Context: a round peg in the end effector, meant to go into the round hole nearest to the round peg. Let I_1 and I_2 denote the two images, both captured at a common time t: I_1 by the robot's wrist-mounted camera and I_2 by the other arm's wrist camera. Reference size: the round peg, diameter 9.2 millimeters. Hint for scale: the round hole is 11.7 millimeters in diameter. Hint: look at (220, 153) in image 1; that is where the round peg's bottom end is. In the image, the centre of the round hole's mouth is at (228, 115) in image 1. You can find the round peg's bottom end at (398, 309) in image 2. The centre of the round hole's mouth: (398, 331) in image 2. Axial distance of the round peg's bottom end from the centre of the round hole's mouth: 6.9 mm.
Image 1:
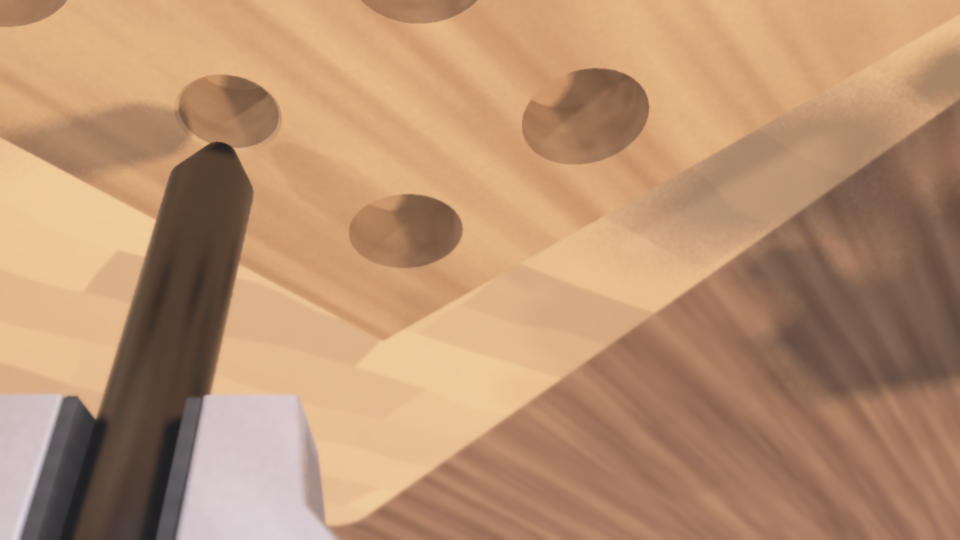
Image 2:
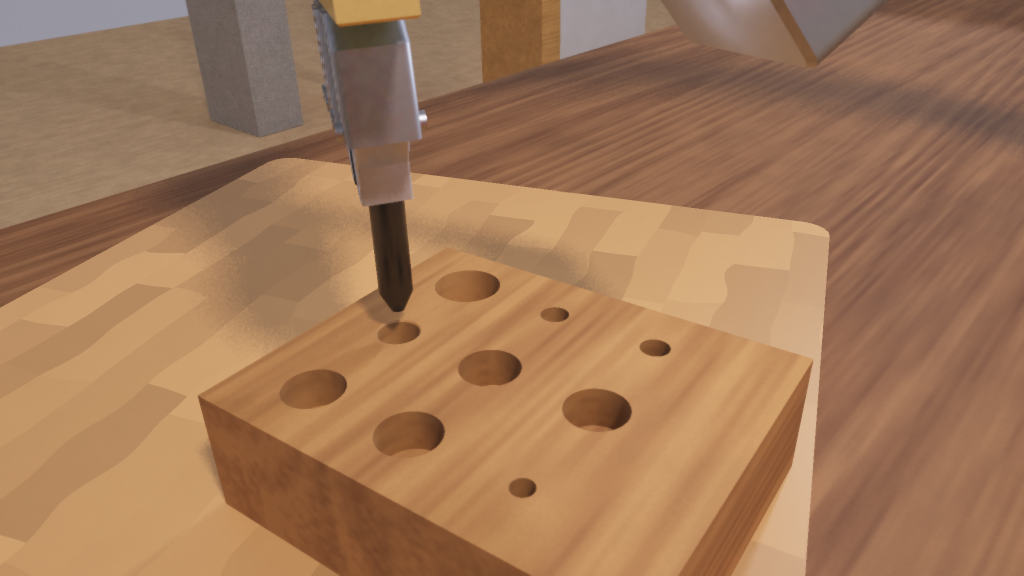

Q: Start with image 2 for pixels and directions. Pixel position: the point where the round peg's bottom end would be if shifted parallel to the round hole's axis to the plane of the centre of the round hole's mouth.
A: (400, 331)

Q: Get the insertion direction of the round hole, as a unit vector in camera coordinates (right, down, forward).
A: [0.02, 0.87, 0.49]

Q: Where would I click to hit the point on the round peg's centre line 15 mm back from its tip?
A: (392, 257)

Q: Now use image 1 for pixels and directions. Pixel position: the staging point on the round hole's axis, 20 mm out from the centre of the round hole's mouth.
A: (213, 243)

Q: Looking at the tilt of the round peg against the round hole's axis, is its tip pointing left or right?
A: Right

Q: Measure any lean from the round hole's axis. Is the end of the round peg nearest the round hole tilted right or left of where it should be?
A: right

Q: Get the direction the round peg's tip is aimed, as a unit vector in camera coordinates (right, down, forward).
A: [0.00, -0.79, 0.62]

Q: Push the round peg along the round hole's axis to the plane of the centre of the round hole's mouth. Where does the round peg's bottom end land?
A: (225, 112)

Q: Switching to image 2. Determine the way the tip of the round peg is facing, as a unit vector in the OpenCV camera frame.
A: [0.04, 0.91, 0.41]

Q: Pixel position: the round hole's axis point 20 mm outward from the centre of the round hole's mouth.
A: (391, 267)

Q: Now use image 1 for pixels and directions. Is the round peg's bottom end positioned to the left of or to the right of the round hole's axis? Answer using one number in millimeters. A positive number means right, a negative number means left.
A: -0.4

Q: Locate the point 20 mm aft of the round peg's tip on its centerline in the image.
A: (184, 292)

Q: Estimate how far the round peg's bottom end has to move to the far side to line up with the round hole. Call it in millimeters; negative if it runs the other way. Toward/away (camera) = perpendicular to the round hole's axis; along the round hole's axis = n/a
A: 0.4
